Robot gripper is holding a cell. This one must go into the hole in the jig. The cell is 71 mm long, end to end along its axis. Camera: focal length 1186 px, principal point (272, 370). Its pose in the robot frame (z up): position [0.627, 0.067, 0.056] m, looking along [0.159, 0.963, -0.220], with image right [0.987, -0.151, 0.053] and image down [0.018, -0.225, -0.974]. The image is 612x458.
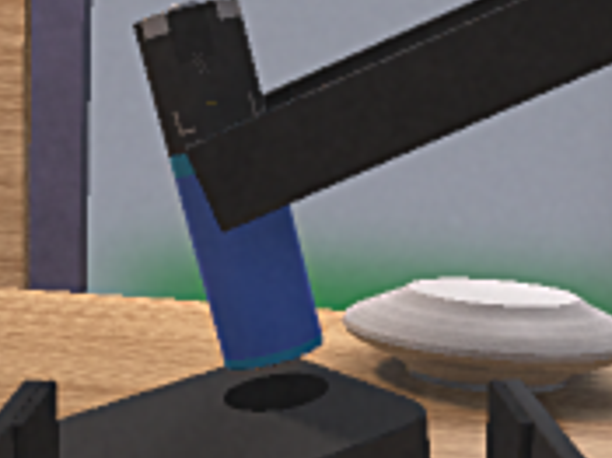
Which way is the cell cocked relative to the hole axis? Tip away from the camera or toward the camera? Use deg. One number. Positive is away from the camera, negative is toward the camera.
-7
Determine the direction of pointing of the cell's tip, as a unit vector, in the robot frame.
[0.29, -0.05, -0.95]
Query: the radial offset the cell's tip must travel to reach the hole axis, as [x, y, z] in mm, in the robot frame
[-1.2, -4.3, -0.6]
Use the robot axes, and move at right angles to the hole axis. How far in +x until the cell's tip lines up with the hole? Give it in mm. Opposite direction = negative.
-1
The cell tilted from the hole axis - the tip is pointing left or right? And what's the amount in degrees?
7 degrees right
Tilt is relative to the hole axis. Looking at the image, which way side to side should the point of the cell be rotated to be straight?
Left
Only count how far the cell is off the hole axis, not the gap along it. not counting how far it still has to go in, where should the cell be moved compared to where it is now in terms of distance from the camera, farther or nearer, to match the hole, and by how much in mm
nearer, 4 mm
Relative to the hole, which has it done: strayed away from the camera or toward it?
away
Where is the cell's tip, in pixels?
(274, 354)
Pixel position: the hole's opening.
(275, 391)
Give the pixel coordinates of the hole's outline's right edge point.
(328, 384)
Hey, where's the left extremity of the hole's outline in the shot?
(223, 398)
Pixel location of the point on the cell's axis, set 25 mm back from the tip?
(244, 236)
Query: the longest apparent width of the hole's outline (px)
106
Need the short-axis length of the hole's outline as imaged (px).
36
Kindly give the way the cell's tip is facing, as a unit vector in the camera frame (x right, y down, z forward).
[0.25, 0.95, 0.21]
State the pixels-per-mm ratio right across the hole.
4.9
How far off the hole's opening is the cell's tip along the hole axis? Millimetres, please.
6 mm
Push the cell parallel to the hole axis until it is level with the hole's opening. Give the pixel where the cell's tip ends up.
(278, 383)
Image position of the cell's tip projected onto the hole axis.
(271, 362)
